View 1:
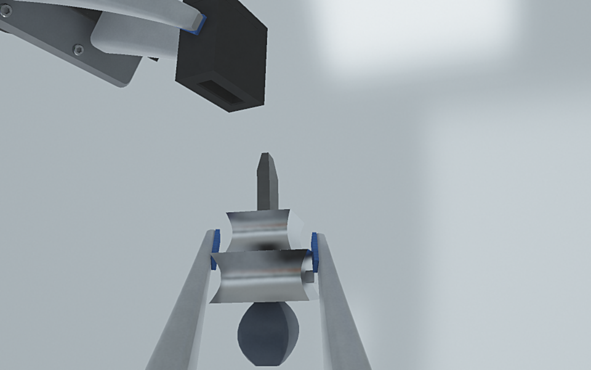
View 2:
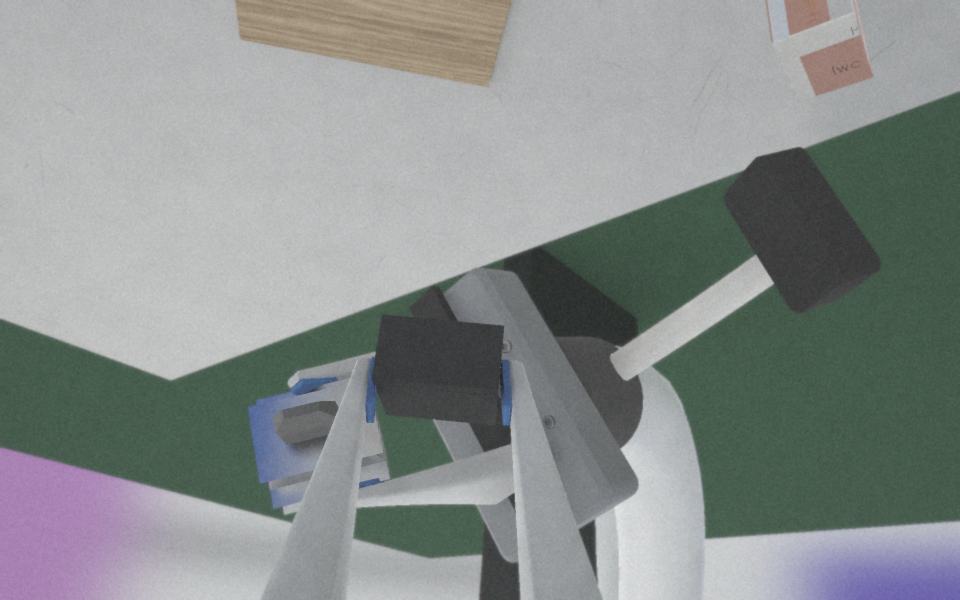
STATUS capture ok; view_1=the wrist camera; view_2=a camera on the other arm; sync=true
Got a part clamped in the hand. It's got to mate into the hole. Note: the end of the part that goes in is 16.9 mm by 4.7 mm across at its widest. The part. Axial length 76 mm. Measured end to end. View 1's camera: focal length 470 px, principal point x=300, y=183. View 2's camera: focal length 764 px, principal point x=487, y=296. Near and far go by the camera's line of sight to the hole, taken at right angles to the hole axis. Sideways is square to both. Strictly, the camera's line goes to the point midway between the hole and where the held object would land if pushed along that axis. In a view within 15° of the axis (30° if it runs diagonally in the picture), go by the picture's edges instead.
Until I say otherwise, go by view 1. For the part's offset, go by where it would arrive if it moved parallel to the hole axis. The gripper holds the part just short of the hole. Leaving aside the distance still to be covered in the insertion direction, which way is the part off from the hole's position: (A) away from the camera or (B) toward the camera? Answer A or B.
A
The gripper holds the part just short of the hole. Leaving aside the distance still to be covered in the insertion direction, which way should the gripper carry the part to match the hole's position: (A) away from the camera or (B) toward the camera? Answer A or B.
B
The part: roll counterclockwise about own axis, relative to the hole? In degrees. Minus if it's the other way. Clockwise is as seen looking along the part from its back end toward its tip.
-20
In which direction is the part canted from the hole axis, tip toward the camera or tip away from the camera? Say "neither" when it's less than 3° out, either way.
neither
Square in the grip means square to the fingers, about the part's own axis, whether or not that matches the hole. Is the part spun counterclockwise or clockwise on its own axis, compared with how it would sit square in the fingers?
Counterclockwise
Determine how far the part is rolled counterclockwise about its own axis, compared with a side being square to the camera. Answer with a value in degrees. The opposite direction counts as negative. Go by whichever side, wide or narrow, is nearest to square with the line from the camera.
12
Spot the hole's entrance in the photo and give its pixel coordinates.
x=221, y=93
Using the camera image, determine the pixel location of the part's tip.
x=267, y=156
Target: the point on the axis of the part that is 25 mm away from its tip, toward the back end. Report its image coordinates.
x=268, y=219
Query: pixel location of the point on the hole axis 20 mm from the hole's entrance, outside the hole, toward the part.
x=217, y=152
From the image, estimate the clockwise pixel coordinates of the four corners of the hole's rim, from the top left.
x=197, y=84, x=210, y=80, x=244, y=102, x=231, y=105
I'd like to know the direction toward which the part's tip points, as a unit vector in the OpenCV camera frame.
[-0.03, -0.97, 0.23]
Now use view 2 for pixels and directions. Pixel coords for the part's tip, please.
x=300, y=410
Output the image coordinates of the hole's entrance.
x=444, y=391
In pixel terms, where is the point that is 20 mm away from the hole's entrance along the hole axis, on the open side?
x=447, y=412
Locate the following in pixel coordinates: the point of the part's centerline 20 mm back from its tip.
x=312, y=426
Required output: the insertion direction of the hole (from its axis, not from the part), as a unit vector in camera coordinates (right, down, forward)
[0.01, -0.40, -0.92]
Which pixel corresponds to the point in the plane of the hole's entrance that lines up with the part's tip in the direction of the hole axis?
x=293, y=400
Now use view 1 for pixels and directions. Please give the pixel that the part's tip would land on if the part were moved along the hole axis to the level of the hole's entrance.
x=268, y=133
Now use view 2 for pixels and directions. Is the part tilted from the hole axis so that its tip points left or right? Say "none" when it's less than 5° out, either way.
none
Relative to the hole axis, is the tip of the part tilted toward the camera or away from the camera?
Toward
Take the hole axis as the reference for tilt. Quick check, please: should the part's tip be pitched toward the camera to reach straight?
No
